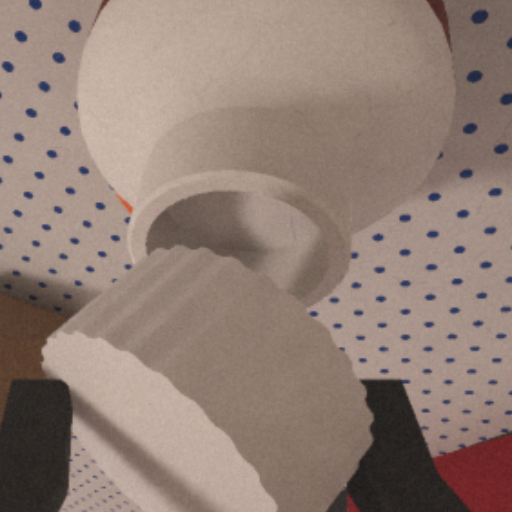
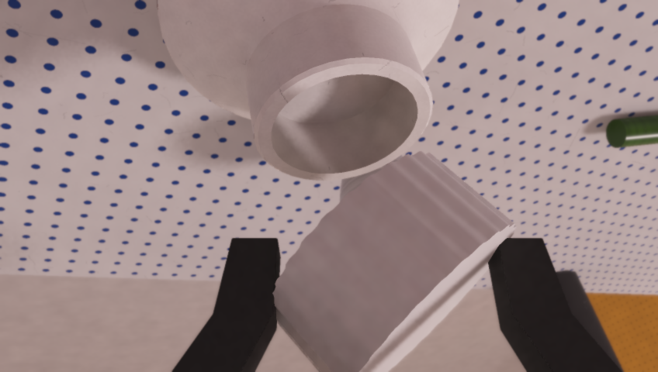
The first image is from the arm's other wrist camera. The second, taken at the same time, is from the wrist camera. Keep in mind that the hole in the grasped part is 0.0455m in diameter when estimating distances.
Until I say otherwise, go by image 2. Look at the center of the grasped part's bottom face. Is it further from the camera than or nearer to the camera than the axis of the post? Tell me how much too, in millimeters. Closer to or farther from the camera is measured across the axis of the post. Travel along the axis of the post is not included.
3.7 mm further
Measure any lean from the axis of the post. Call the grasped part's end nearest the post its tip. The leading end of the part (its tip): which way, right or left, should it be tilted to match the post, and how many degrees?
Right, 30°
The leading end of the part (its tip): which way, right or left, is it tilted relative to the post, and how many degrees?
Left, 30°
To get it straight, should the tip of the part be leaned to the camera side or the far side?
Lean it 8° to the far side.
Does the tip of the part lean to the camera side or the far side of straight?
It leans to the camera side, by 8°.
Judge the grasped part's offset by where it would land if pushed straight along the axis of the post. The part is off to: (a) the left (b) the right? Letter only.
a
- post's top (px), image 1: (234, 257)
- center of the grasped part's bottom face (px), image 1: (238, 366)
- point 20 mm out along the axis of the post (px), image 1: (223, 338)
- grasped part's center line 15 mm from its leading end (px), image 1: (184, 424)
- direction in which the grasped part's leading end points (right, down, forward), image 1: [0.66, -0.59, 0.46]
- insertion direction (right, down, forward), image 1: [0.19, -0.80, 0.57]
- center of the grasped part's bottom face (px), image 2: (357, 239)
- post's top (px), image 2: (345, 129)
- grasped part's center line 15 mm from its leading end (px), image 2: (405, 287)
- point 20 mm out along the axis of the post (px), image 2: (363, 196)
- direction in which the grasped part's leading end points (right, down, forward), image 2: [-0.66, -0.64, 0.39]
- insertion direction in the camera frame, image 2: [-0.19, -0.81, 0.55]
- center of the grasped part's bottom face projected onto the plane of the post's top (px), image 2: (332, 142)
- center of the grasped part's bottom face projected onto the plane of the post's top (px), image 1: (253, 245)
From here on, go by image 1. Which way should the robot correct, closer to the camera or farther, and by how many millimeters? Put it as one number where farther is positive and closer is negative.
+4.2 mm
